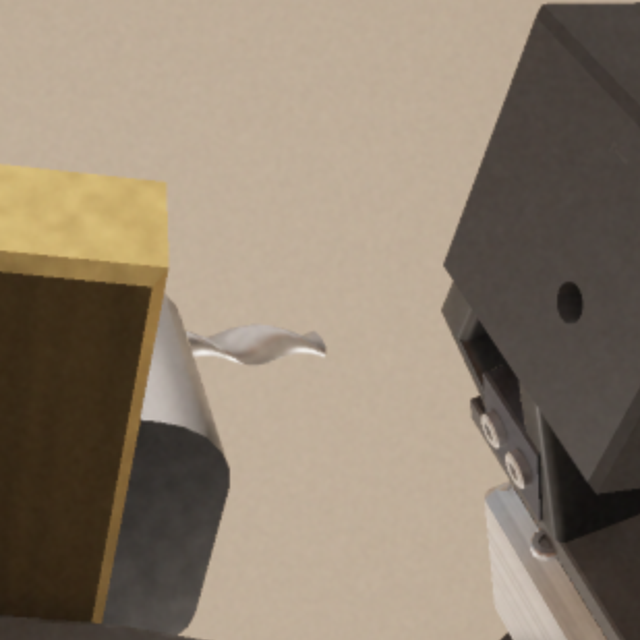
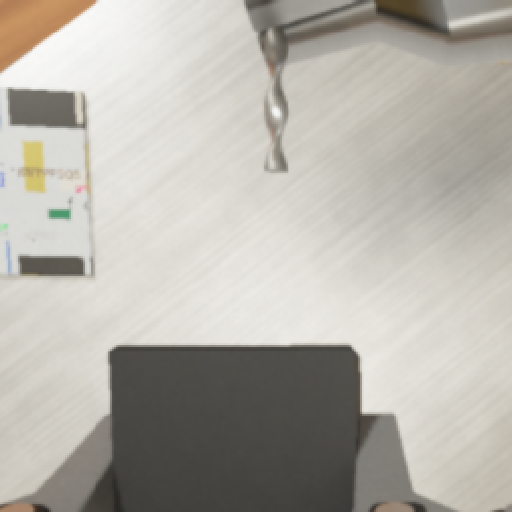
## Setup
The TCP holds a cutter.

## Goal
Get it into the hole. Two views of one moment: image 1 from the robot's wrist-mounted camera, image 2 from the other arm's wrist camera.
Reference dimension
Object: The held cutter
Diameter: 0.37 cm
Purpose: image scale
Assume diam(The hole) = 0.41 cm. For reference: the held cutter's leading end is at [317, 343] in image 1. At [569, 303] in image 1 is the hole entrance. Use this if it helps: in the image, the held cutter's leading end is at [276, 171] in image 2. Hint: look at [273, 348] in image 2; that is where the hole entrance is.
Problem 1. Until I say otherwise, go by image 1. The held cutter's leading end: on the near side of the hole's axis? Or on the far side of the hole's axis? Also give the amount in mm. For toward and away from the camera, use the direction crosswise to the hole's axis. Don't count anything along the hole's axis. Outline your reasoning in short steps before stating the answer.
Image 1: leading end at [317, 343], hole at [569, 303]
Image 2: leading end at [276, 171], hole at [273, 348]
Let g be the gap along the axis, d the offset away from image 1's camera, and s the offset downward in image 1
s ≈ 1.7 mm
In image 1 it looks 21.4 mm out along the axis: 0.82 g + 0.57 d = 21.4
In image 2 it looks 0.9 mm across the axis (right is positive): -0.81 d + 0.59 s = 0.9
Solving: g = 26.0 mm, d = 0.1 mm
=> 0.1 mm to the far side
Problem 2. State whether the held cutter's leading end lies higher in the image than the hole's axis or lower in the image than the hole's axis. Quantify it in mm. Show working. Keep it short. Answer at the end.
Leading end at [317, 343], hole at [569, 303]
Gap along the axis ≈ 26.0 mm
Pushed straight in, it lands at [569, 321]
Its miss has a component of 18.2 px toward the bottom of the picture
Scale that way ≈ 10.58 px/mm
Offset = 18.2 / 10.58 = 1.7 mm
=> 1.7 mm lower
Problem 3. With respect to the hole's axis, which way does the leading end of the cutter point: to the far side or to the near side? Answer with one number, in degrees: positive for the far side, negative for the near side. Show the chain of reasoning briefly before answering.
If it were straight, the cutter would be seen about 66° from end-on
It's seen about 62° from end-on
Its tail end leans 66 - 62 = 4° to the near side, so its leading end points to the far side
=> +4
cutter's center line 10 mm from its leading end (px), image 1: [214, 346]
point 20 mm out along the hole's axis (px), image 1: [377, 319]
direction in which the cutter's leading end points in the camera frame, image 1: [0.94, -0.03, 0.33]
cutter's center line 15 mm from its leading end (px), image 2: [276, 69]
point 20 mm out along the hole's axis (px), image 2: [271, 214]
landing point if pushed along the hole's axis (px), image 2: [279, 348]
